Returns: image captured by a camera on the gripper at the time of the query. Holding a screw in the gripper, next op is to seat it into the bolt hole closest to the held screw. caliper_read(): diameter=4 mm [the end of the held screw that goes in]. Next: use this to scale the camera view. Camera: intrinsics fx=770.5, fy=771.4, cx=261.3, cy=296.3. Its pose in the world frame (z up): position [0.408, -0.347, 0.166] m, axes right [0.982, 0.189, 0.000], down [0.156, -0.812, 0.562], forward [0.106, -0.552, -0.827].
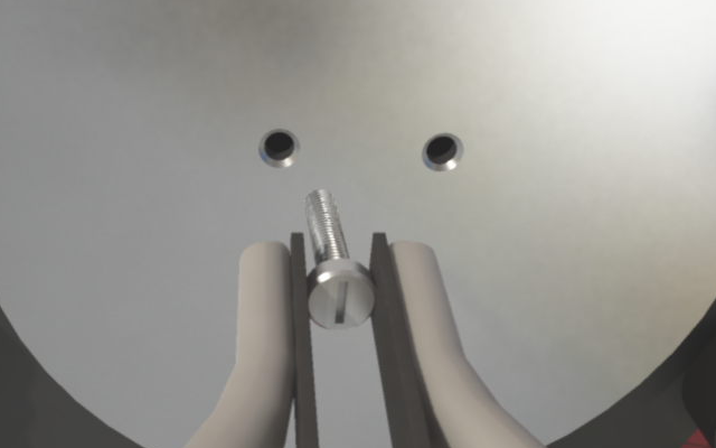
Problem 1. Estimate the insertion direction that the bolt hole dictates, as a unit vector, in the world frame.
[0.00, 0.00, -1.00]
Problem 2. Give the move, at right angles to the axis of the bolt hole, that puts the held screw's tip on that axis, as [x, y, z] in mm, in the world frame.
[-3.8, -4.9, 0.0]
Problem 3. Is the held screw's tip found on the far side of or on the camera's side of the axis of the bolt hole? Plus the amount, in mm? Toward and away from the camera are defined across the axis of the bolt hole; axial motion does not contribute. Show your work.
Tip at (319, 202), bolt hole at (279, 148)
Gap along the axis ≈ 26.7 mm
Pushed straight in, it lands at (308, 124)
Its miss has a component of 21.3 px towards the camera
Scale that way ≈ 5.92 px/mm
Offset = 21.3 / 5.92 = 3.6 mm
So: camera's side, 3.6 mm
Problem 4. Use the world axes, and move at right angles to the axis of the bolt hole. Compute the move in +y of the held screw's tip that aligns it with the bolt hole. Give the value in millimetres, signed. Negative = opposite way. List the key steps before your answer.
Move right ≈ -5.0 mm, along [0.96, 0.29, 0.00]
Move away from the camera ≈ 3.6 mm, along [0.29, -0.96, 0.00]
y: -5.0 × 0.29 + 3.6 × -0.96 = -4.9 mm
So: -4.9
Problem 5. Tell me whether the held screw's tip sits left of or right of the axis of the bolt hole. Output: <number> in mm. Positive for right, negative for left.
5.0
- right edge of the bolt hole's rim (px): (294, 147)
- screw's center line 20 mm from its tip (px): (337, 284)
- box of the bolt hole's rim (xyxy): [264, 134, 294, 162]
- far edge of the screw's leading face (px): (320, 215)
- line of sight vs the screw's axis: 27°
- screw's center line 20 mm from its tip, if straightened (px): (330, 287)
